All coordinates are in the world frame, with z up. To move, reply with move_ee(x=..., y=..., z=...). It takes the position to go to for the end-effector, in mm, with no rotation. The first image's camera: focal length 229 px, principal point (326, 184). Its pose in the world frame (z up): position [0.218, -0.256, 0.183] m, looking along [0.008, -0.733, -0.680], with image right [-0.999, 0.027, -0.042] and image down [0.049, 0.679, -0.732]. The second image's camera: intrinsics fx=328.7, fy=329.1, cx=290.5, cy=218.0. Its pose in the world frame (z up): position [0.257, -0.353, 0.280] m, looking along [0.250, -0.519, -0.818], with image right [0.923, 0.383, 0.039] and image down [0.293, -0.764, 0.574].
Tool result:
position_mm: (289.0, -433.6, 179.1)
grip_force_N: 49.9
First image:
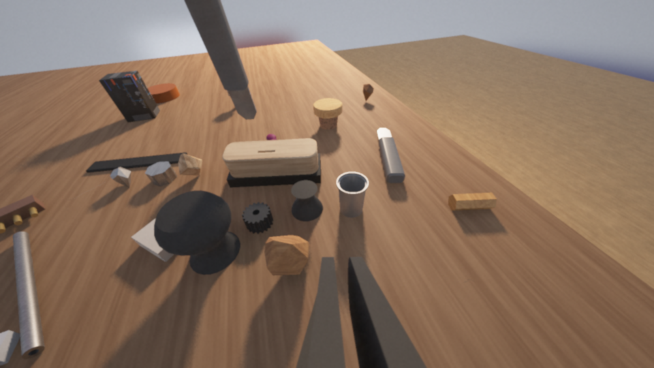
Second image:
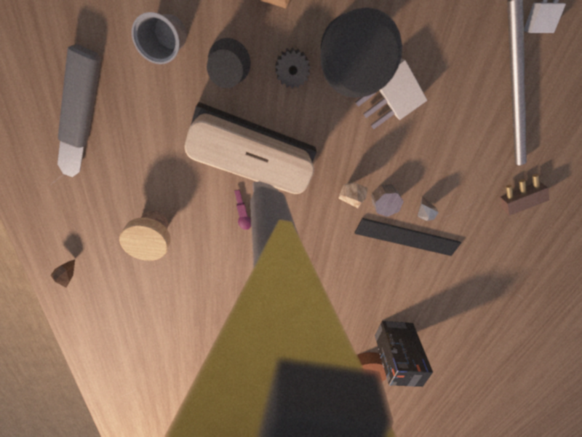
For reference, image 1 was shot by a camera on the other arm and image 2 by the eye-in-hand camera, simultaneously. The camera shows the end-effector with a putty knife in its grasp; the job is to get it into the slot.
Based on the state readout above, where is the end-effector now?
(289.0, -433.6, 179.1)
